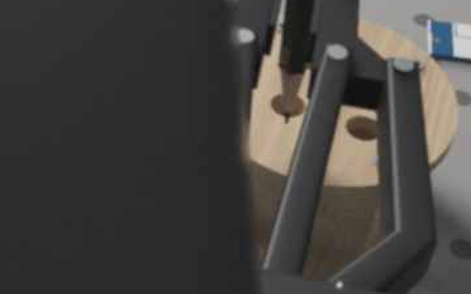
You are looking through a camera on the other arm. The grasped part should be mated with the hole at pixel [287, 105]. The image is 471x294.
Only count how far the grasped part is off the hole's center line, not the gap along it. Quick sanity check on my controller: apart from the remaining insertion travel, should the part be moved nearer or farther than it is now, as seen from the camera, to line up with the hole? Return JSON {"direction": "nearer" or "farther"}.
{"direction": "farther"}
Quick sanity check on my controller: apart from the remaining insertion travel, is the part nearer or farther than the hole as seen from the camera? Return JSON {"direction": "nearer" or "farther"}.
{"direction": "nearer"}
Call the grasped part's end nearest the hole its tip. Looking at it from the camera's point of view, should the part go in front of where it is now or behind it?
behind
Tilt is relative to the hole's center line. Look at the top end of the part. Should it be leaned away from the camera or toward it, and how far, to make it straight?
Toward the camera, 4 degrees
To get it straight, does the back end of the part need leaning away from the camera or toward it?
Toward the camera
